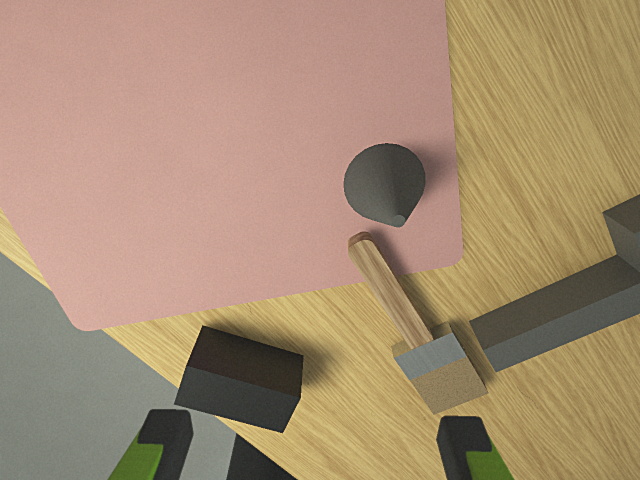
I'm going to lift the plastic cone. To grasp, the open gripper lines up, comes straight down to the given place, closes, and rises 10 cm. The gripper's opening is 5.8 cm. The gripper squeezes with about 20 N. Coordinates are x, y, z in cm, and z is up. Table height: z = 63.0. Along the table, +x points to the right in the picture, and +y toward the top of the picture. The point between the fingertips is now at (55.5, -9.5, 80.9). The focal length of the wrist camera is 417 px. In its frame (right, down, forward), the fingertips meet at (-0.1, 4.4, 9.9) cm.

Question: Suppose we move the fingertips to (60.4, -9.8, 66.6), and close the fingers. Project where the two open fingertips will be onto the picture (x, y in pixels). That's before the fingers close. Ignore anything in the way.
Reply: (357, 205) and (464, 207)

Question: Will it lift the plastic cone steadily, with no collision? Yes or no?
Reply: Yes
